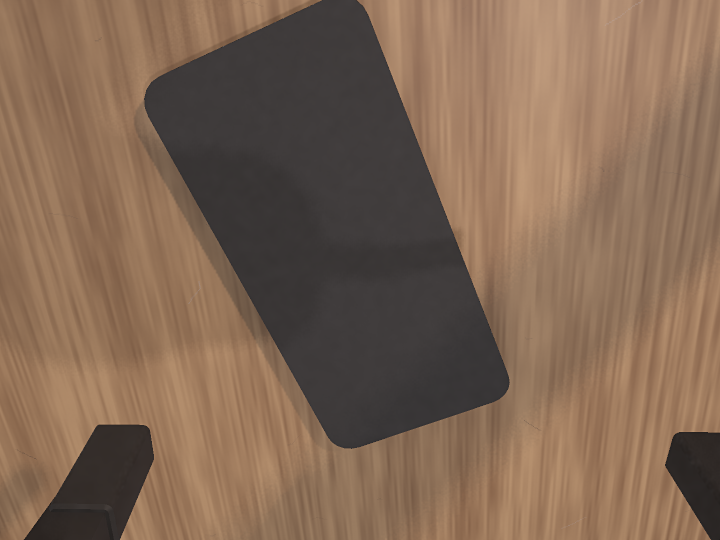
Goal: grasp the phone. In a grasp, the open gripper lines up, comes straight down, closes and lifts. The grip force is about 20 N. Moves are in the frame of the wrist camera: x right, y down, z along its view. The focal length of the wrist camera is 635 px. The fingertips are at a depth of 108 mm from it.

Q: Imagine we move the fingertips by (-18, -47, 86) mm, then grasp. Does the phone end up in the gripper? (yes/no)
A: yes

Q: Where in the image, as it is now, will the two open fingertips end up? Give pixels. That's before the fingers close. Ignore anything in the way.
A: (185, 211) and (472, 215)

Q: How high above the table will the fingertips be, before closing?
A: 2 mm

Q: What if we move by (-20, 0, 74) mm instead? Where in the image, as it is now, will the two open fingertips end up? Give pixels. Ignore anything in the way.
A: (165, 372) and (472, 376)

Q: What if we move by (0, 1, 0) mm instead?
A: (153, 446) and (667, 452)

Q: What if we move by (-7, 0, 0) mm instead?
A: (112, 442) and (627, 449)

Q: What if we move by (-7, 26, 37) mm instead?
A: (176, 512) and (560, 517)

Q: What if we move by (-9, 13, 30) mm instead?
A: (154, 462) and (557, 468)

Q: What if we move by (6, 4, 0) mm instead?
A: (190, 466) and (704, 473)
